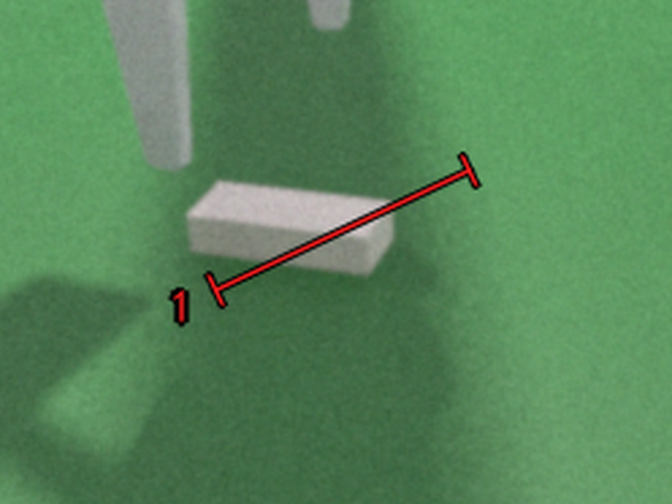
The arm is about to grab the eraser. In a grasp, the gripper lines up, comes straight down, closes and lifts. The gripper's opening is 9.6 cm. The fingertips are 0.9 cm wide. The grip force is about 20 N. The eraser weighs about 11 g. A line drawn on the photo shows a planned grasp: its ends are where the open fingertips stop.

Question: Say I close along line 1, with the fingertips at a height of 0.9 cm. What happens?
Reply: It slips out of the fingers as they lift.
